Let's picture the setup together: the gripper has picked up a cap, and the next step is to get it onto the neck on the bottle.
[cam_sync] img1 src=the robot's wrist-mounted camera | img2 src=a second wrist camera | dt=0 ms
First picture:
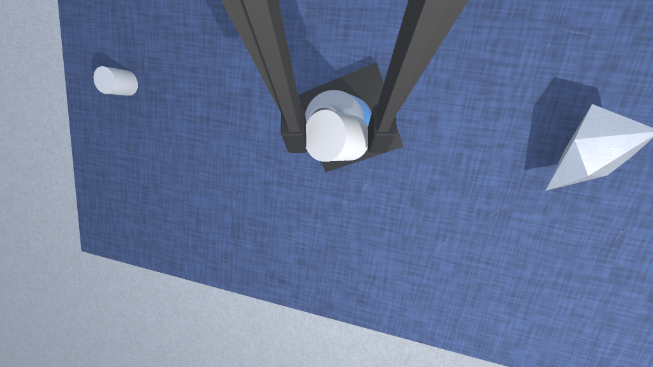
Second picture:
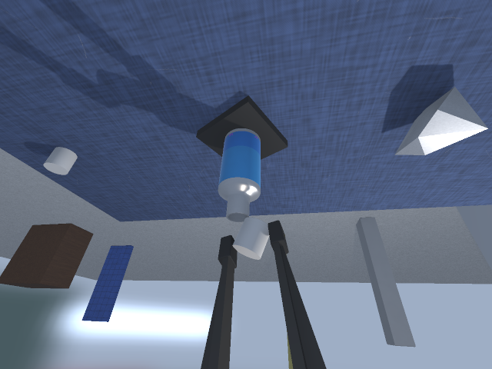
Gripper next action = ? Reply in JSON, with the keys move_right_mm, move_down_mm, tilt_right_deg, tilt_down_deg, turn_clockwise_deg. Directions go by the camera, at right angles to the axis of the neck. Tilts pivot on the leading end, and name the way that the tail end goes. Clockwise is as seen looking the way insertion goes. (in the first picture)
{"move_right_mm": -15.5, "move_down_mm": -8.0, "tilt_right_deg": 20, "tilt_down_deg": 5, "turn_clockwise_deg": 0}
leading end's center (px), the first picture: (350, 138)
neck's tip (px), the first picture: (323, 122)
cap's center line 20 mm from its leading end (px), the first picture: (329, 136)
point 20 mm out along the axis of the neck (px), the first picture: (313, 123)
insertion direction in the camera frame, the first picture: [0.22, -0.23, 0.95]
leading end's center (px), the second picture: (258, 224)
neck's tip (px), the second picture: (237, 217)
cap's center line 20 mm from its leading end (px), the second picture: (248, 246)
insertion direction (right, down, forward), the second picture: [0.04, -0.83, 0.55]
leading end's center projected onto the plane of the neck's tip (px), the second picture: (258, 219)
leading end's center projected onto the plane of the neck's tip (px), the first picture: (351, 137)
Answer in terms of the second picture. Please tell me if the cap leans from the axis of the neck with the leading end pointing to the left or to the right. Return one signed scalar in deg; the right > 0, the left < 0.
21
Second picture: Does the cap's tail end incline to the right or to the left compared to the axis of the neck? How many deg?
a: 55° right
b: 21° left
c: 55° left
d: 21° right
b
